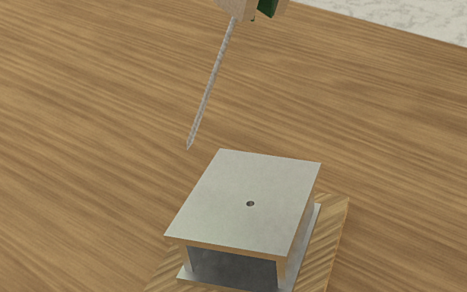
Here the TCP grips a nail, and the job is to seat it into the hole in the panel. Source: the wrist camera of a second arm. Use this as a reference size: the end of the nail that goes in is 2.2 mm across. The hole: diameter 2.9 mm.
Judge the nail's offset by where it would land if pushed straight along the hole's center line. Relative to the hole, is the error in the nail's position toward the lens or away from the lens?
Away from the lens
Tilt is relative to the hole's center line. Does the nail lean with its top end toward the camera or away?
away
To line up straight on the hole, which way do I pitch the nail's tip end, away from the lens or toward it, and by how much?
Away from the lens, 15.0°
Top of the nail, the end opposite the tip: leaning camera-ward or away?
Away
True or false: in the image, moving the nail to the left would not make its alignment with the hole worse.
False
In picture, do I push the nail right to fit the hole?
Yes
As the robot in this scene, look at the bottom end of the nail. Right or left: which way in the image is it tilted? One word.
left
